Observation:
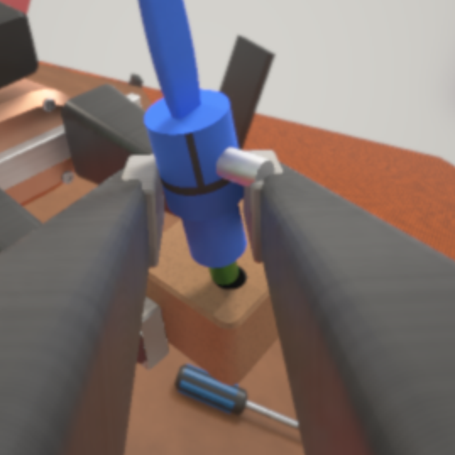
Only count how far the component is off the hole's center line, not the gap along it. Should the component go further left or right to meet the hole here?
right

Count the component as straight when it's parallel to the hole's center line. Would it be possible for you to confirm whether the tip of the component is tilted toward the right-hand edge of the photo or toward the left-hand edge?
It is tilted toward the right-hand edge.

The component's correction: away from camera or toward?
Away from the camera.
